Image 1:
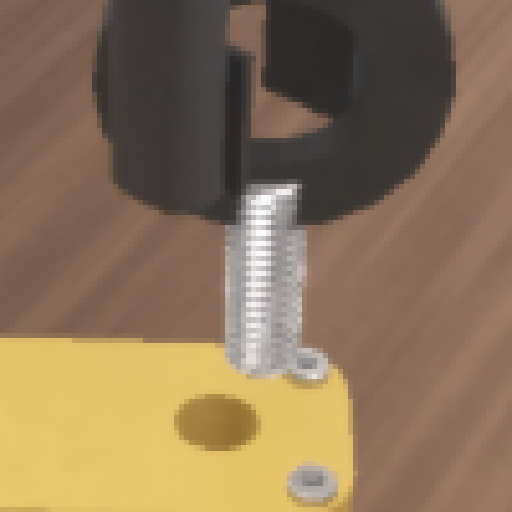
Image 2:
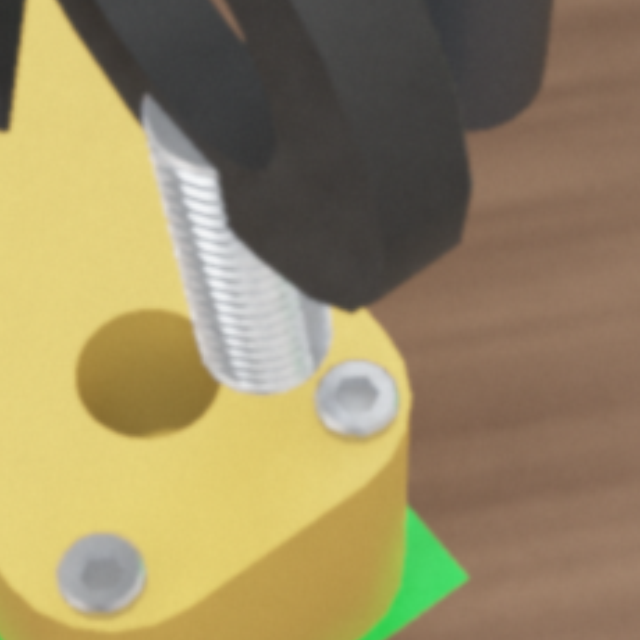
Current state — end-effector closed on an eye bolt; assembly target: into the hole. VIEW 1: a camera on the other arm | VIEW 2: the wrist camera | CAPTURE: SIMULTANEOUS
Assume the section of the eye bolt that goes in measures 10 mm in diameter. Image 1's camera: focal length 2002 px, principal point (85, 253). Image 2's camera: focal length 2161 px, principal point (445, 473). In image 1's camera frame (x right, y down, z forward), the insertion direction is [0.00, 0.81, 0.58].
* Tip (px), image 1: (261, 355)
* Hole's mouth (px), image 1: (216, 422)
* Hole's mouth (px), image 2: (148, 372)
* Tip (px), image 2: (265, 337)
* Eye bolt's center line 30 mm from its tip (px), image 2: (220, 103)
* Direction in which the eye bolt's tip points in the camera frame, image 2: [0.01, 0.41, 0.91]
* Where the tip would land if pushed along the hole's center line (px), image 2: (269, 373)
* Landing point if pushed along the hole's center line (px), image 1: (259, 388)

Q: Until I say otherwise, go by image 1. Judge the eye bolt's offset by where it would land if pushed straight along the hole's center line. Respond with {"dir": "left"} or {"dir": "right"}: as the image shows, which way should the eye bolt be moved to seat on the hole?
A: {"dir": "left"}

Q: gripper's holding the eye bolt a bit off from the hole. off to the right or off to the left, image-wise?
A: to the right

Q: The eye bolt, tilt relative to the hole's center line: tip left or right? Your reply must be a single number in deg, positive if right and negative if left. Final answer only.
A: 1.0

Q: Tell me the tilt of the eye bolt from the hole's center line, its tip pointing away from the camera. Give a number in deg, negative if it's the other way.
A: 2.6

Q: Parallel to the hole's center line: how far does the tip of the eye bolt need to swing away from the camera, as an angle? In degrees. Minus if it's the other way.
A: -2.6

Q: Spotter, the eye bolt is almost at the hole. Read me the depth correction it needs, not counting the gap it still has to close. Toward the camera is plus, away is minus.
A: +7.3 mm

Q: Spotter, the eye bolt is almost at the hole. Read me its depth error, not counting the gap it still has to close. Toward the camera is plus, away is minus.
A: -7.3 mm
